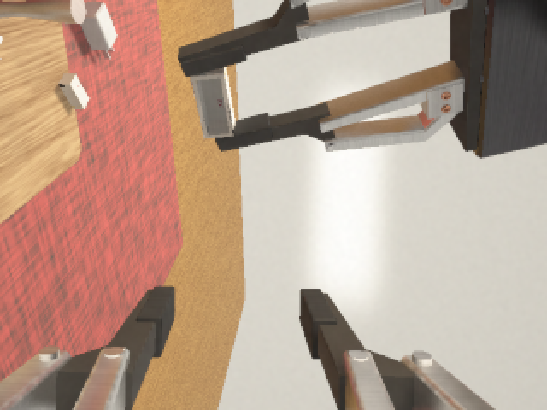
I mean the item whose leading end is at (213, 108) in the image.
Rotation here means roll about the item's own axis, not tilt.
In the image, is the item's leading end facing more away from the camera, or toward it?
toward

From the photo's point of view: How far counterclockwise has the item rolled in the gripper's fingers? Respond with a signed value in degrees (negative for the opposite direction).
-9.9
